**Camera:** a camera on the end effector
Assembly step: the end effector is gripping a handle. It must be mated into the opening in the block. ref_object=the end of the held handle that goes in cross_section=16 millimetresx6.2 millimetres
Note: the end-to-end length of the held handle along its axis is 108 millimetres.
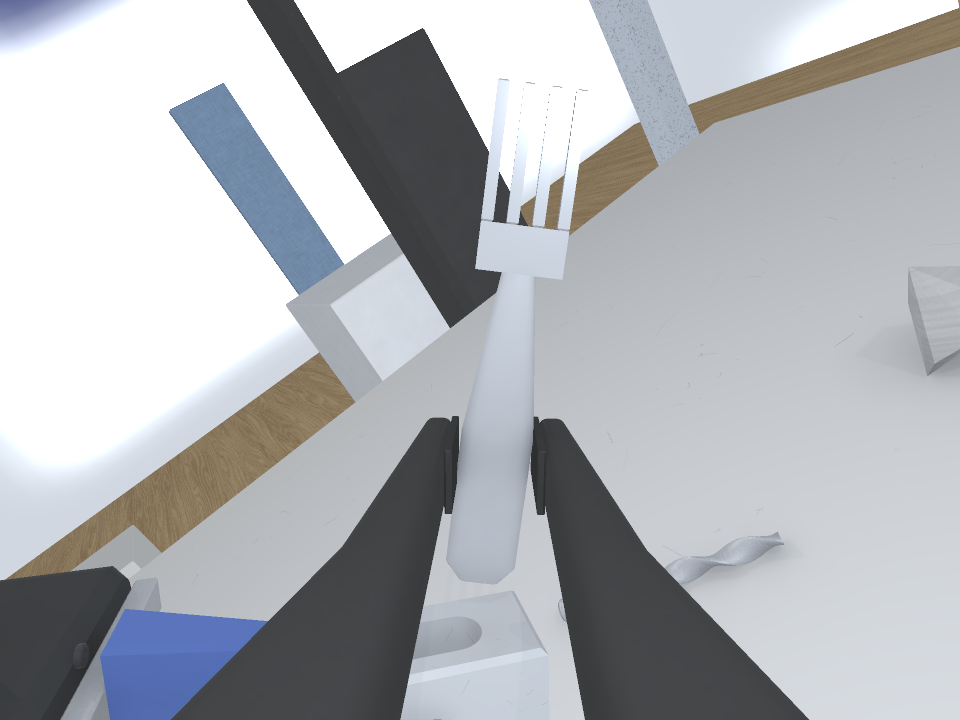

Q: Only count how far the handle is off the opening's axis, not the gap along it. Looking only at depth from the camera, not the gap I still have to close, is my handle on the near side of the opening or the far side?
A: It's on the far side.
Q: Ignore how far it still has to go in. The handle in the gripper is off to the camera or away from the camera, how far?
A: Away from the camera, 8 mm.
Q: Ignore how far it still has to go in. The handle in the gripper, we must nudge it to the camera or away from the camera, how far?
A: To the camera, 8 mm.
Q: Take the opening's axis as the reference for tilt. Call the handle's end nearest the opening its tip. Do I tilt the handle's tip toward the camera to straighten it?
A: No.
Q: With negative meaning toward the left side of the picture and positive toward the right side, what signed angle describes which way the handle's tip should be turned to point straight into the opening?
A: +9.1°
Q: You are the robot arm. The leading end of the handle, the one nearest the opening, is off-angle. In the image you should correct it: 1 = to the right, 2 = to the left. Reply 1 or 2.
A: 1
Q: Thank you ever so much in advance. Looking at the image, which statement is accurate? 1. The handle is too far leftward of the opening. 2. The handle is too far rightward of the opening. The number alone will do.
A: 2
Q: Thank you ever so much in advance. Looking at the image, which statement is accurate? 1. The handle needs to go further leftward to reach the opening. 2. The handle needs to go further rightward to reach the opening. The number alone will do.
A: 1
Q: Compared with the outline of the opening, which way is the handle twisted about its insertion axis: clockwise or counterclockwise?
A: It's twisted clockwise.
